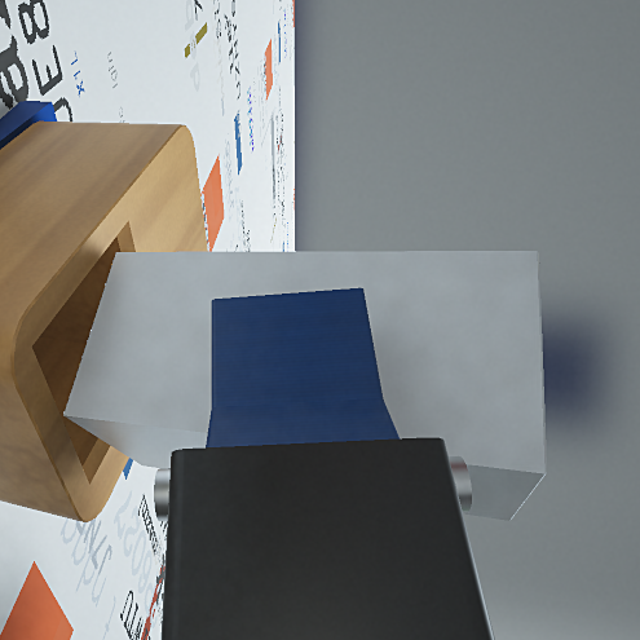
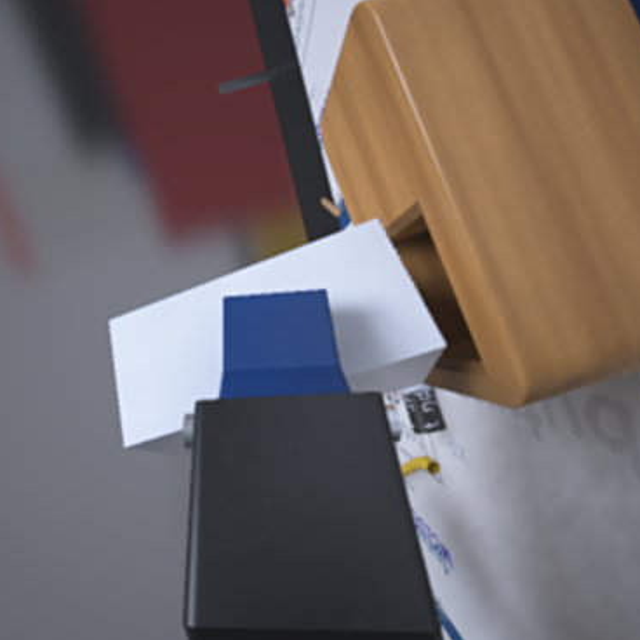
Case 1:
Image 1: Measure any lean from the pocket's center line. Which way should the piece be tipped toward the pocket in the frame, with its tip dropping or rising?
rising
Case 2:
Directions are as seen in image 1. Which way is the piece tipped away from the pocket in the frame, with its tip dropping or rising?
dropping
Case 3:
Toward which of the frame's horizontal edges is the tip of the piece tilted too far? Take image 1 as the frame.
Toward the bottom edge
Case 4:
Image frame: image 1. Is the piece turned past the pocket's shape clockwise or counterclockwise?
counterclockwise
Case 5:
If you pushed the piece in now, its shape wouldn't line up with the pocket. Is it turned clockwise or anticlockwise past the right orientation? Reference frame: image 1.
It's turned anticlockwise past it.
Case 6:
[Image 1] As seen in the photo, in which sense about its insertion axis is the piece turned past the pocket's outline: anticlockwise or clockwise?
anticlockwise
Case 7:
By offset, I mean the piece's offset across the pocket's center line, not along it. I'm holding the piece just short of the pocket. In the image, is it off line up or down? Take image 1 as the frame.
down
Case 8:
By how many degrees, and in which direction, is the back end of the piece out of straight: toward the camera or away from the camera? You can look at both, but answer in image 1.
5°, toward the camera
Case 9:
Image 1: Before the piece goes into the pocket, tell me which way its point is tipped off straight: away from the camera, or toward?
Away
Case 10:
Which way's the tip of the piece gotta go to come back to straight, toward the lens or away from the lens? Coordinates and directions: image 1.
Toward
